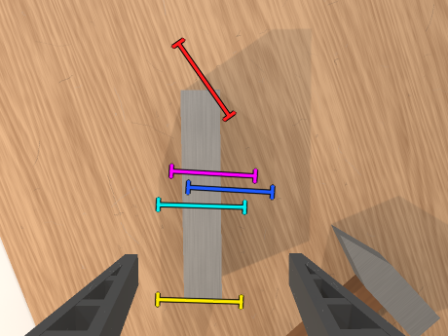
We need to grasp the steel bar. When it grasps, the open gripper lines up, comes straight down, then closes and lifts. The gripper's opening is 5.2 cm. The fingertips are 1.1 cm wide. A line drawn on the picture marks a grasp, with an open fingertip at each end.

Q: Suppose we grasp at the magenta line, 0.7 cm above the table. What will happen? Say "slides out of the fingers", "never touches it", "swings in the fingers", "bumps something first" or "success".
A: success
